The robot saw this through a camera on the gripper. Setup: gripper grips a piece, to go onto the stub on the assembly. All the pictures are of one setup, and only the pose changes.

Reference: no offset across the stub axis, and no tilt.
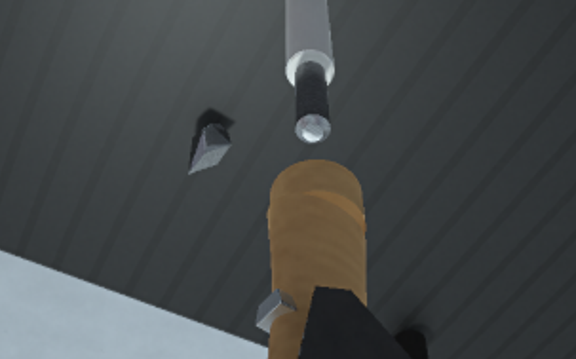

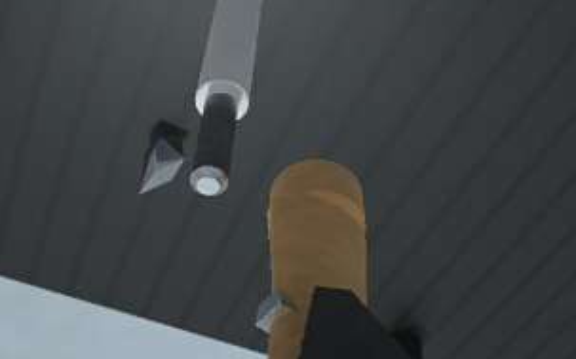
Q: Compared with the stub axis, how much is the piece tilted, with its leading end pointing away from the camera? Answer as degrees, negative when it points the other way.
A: +4
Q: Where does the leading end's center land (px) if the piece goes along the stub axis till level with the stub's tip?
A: (316, 193)

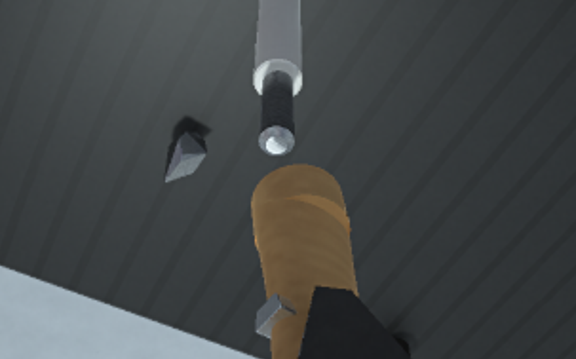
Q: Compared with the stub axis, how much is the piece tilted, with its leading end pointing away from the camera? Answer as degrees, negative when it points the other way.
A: +1
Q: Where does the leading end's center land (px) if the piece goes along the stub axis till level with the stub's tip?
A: (296, 147)

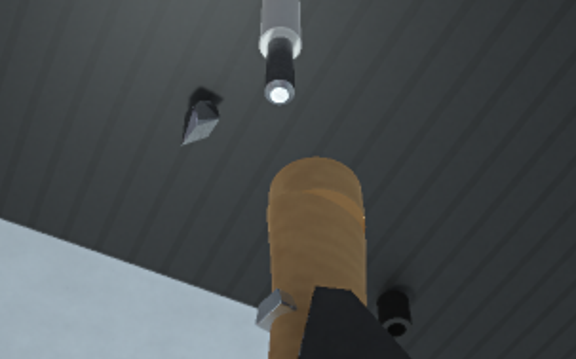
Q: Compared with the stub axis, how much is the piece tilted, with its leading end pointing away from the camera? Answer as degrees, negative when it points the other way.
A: 0
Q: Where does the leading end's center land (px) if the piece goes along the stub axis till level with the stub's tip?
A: (309, 65)

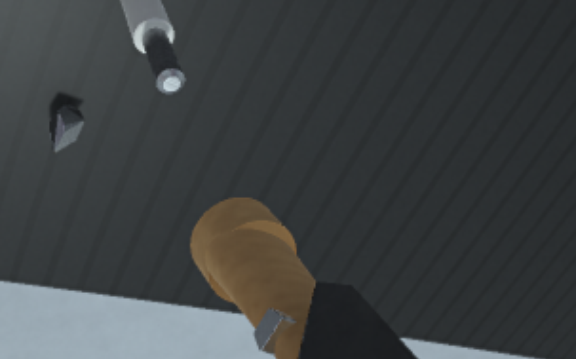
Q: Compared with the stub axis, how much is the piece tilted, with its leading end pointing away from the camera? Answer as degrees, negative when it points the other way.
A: +8
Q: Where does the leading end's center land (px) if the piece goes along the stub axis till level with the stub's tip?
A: (171, 78)

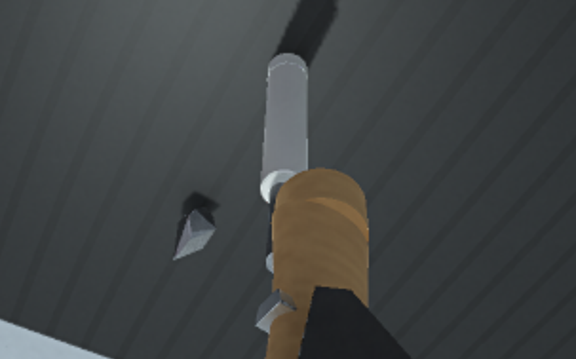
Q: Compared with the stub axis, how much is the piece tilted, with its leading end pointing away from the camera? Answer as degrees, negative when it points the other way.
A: +3
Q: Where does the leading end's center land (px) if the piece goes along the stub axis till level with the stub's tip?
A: (319, 180)
